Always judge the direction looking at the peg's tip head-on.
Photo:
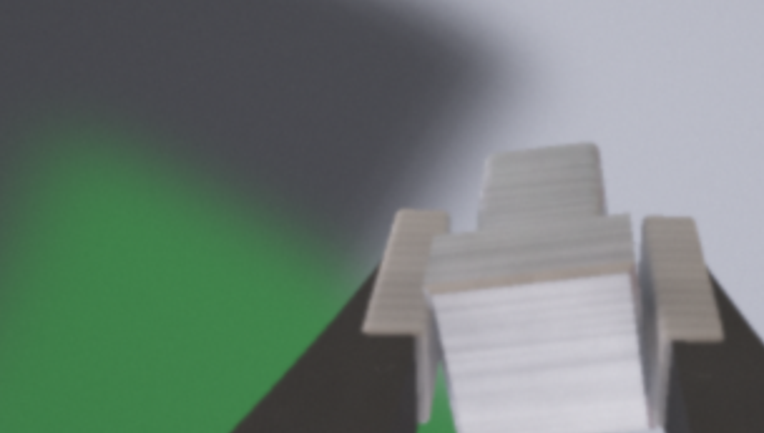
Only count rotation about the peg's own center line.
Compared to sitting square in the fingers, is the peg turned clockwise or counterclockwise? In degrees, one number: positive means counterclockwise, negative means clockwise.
-9.4
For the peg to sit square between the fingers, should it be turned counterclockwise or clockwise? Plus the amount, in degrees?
9.4° counterclockwise
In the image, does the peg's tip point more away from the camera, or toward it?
Away
